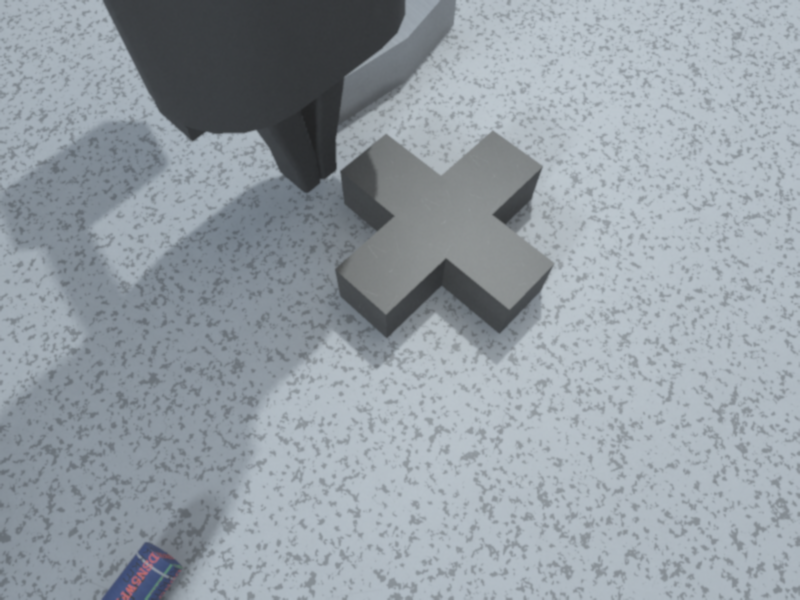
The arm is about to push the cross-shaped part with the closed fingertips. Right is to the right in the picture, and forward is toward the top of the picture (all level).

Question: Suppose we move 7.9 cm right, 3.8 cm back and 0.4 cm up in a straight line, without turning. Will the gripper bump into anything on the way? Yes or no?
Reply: Yes
